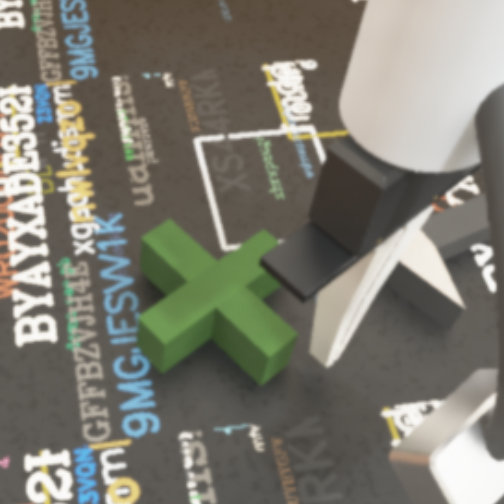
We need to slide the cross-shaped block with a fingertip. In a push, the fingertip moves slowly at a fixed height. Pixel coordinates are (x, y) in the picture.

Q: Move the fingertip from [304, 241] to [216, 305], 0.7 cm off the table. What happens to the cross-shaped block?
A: It slides along with almost no turn.
